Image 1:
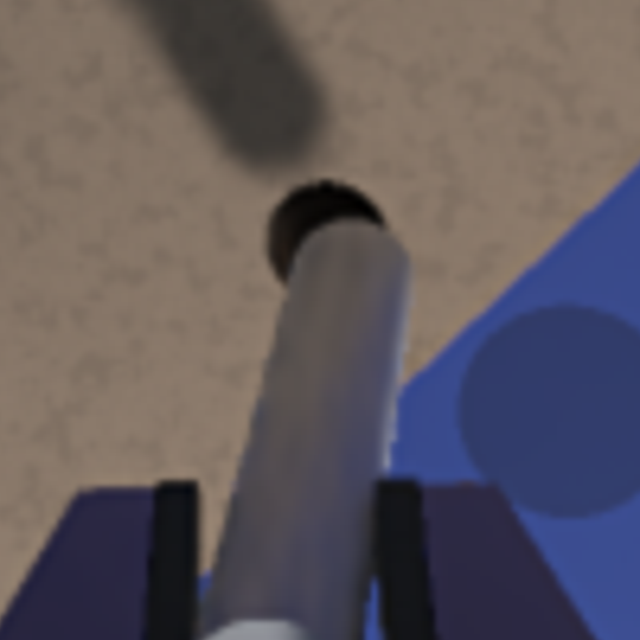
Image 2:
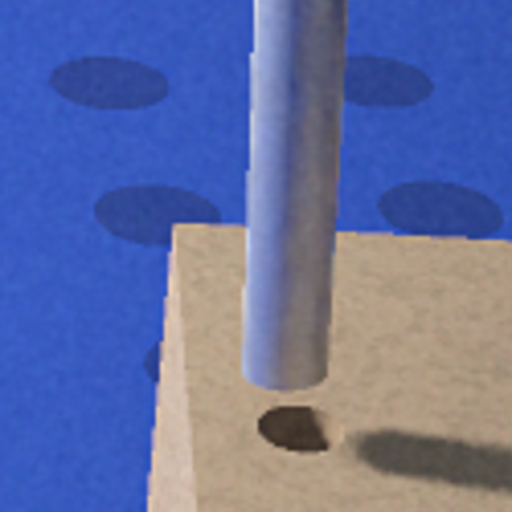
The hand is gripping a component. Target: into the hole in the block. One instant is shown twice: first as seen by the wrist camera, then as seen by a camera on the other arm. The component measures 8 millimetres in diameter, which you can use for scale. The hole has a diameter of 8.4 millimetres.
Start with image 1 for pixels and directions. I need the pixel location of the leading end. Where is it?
(352,279)

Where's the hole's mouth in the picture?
(326,241)

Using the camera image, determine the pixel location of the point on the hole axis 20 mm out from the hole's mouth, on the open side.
(298,309)

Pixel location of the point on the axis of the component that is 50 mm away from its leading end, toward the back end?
(294,564)

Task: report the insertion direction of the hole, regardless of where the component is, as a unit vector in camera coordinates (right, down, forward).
[0.09, -0.17, 0.98]

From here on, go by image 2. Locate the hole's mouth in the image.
(300,428)

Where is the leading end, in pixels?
(284,370)

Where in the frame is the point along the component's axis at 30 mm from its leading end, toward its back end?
(299,62)

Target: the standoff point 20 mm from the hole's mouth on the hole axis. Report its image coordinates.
(325,239)

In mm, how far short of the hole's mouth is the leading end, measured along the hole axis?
6.8 mm

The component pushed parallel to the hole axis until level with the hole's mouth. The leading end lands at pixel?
(277,432)

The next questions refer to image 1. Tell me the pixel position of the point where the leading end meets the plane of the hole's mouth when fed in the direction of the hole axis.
(360,257)

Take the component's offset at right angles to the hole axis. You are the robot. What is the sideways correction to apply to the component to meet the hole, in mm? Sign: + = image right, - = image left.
-2.3 mm

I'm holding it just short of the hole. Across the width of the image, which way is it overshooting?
To the right.

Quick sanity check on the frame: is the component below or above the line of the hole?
Below

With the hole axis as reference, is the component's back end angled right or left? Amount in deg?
right, 1 degree

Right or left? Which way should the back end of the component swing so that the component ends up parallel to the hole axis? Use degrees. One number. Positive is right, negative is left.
-1

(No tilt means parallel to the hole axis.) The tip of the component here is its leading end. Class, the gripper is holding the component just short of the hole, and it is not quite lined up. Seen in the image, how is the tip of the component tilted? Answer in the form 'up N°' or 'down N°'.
up 4°

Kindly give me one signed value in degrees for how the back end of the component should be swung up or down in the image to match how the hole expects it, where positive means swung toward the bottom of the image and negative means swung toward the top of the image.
-4°
